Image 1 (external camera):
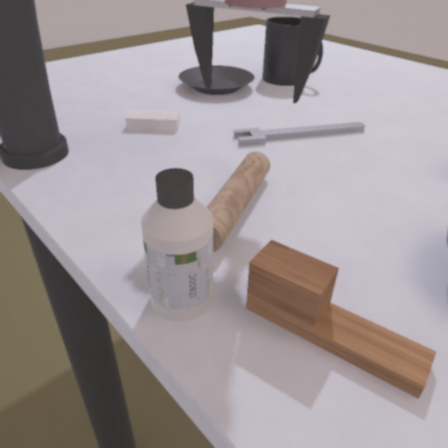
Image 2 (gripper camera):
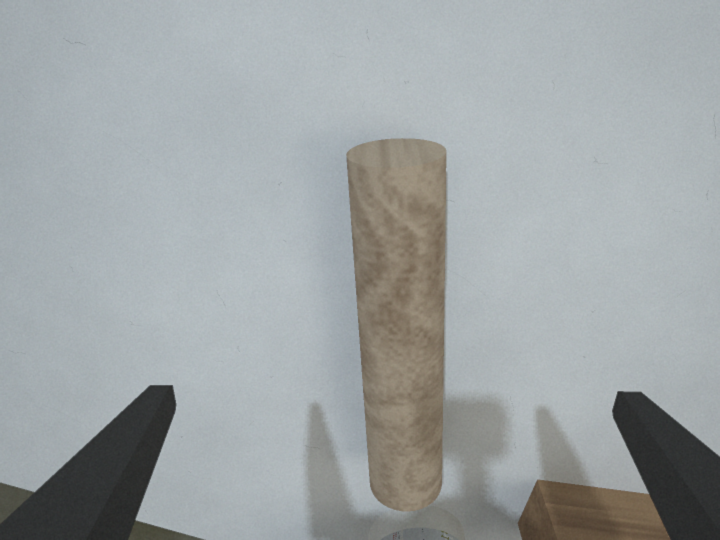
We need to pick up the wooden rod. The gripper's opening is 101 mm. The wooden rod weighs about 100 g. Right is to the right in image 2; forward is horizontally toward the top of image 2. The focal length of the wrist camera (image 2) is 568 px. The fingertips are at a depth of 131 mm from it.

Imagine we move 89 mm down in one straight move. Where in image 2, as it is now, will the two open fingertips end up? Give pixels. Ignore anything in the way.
[246, 234] and [521, 237]

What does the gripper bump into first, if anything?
Nothing
